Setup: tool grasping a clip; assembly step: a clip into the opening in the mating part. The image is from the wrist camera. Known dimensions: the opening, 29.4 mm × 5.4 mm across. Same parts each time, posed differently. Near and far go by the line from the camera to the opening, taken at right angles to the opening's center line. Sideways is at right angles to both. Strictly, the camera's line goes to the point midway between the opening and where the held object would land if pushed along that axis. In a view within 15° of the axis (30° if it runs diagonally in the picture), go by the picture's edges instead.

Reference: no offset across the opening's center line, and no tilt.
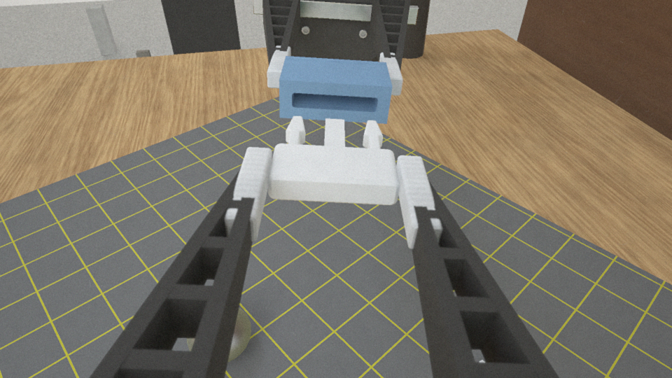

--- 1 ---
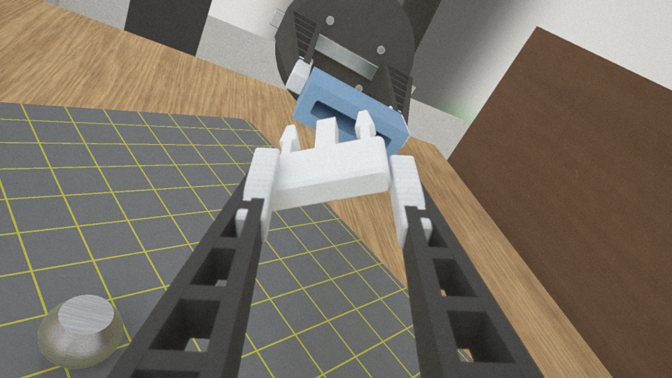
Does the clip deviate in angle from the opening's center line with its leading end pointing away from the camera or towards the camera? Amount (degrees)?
towards, 9 deg

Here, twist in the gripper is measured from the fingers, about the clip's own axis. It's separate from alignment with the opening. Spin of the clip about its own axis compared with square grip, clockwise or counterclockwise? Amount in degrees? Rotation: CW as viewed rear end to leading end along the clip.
counterclockwise, 16 deg

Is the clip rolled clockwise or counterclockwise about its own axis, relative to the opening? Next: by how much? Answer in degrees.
counterclockwise, 41 deg

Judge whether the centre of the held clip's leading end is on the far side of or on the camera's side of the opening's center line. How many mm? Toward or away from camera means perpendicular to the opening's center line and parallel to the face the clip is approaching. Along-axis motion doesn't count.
camera's side, 4.6 mm
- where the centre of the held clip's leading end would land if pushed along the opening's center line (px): (328, 114)
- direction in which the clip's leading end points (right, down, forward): [0.00, -0.60, 0.80]

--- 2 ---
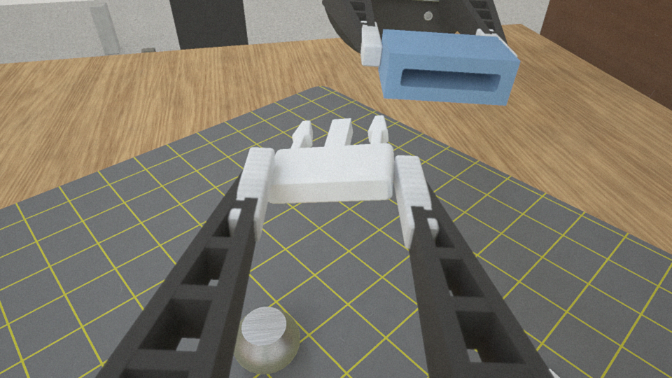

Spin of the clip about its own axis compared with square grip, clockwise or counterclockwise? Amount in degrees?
counterclockwise, 12 deg

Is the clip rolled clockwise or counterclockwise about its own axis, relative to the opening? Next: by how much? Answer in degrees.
counterclockwise, 12 deg

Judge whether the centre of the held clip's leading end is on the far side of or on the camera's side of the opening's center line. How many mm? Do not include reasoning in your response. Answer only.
far side, 4.0 mm
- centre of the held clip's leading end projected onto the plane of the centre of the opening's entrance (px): (343, 122)
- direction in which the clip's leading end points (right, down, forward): [0.14, -0.60, 0.79]

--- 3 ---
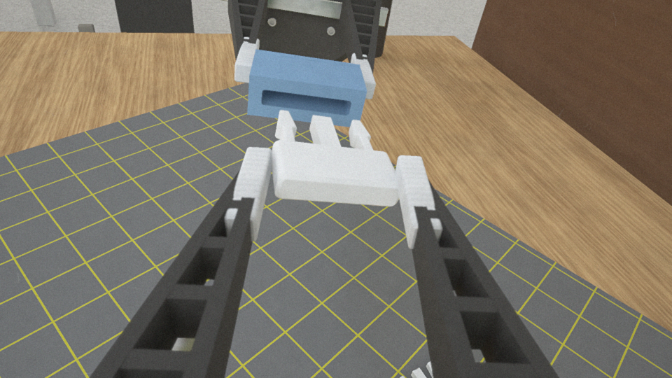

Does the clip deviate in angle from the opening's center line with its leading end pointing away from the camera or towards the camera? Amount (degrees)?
towards, 2 deg

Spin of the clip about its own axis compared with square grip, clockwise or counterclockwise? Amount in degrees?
clockwise, 11 deg

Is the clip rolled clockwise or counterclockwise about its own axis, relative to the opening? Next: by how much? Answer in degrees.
clockwise, 4 deg

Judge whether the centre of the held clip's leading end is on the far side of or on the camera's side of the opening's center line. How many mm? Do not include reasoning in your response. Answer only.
far side, 1.1 mm
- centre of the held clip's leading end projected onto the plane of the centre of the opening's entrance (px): (318, 105)
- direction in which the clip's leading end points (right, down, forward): [-0.19, -0.63, 0.76]

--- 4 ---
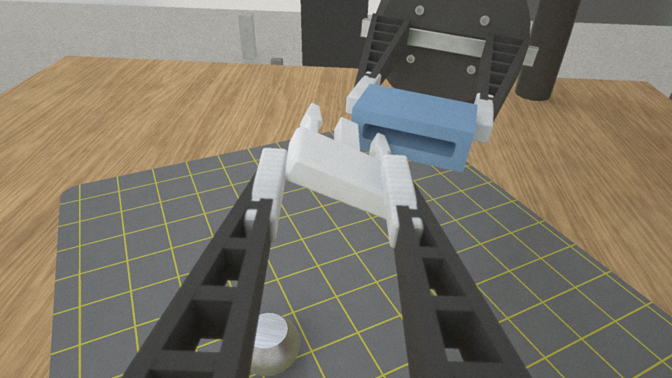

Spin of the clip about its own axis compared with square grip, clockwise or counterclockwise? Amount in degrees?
clockwise, 23 deg

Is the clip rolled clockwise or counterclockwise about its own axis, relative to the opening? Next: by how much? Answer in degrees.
clockwise, 22 deg
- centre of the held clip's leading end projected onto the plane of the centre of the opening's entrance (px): (349, 120)
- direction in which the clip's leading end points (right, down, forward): [0.00, -0.60, 0.80]

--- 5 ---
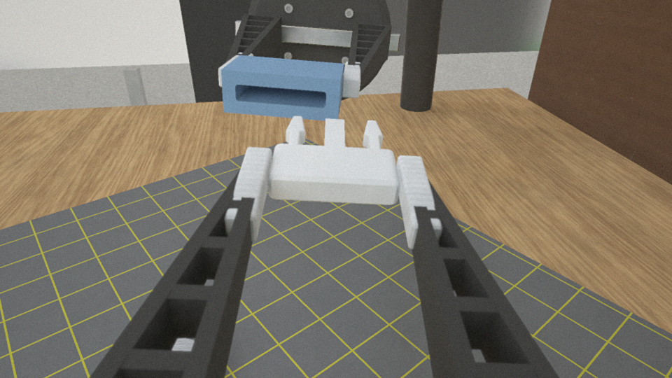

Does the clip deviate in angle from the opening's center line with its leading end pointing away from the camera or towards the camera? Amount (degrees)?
towards, 7 deg

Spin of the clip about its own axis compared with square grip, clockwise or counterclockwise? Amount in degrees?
0 deg

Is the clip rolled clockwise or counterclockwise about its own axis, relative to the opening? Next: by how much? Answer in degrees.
0 deg
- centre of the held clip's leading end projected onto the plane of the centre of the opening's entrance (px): (335, 117)
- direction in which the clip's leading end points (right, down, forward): [0.00, -0.60, 0.80]

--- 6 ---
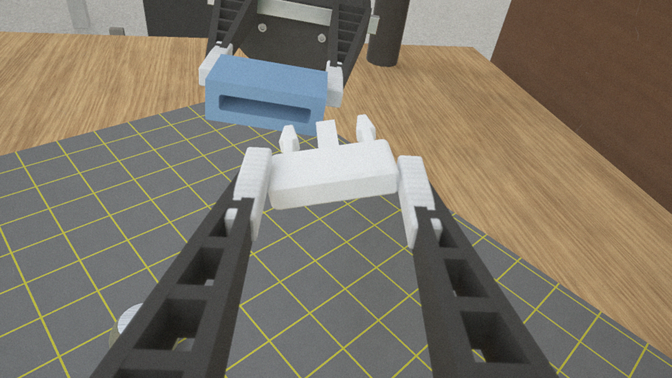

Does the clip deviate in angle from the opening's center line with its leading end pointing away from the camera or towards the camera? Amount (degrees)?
away, 2 deg

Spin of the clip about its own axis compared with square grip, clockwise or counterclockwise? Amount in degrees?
counterclockwise, 10 deg

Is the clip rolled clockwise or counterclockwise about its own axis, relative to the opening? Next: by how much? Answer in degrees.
counterclockwise, 17 deg
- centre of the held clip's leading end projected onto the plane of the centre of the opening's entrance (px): (326, 117)
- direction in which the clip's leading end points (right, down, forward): [-0.08, -0.58, 0.81]

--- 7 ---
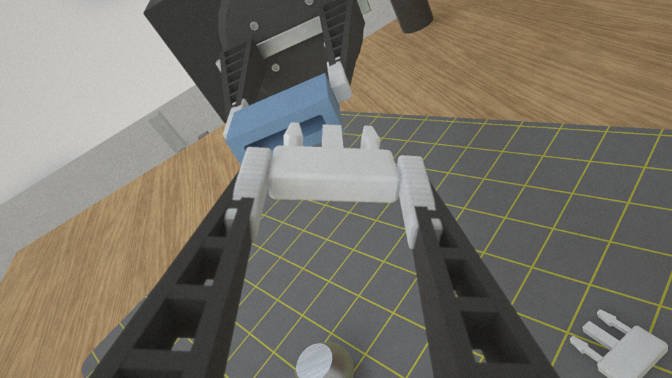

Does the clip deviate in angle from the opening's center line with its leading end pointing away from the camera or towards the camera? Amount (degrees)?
away, 3 deg

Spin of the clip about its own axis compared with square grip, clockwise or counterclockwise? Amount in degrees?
0 deg

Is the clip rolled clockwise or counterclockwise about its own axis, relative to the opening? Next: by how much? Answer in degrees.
clockwise, 26 deg

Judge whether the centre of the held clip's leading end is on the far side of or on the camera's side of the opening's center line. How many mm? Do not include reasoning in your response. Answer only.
camera's side, 6.6 mm
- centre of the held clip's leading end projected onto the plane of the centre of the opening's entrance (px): (329, 118)
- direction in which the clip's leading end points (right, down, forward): [-0.03, -0.53, 0.85]
